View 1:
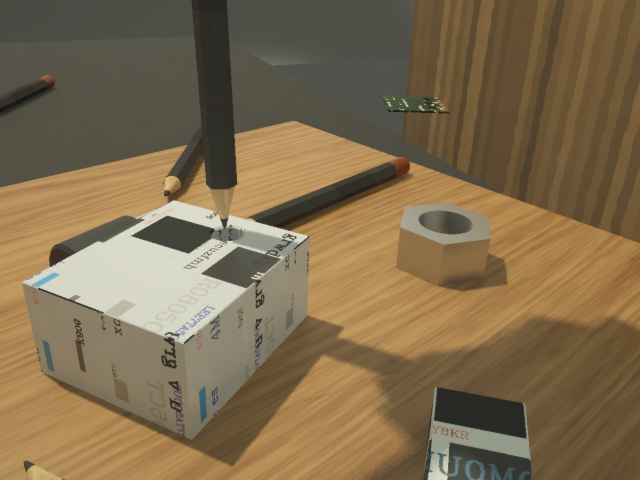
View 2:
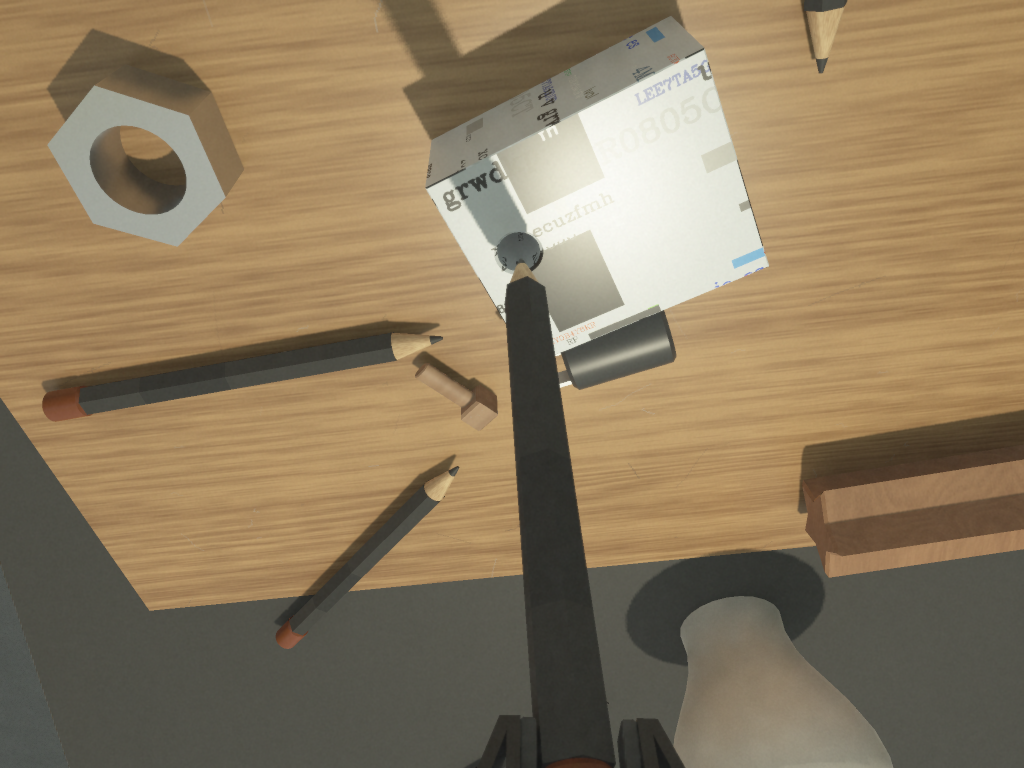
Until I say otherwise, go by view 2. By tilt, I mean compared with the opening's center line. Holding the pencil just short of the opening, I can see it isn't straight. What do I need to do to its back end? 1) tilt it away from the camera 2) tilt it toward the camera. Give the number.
2

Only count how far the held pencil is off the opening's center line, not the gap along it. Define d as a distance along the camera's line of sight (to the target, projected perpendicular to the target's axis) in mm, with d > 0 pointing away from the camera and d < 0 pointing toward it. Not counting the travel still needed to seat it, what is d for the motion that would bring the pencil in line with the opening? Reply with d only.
-1.1
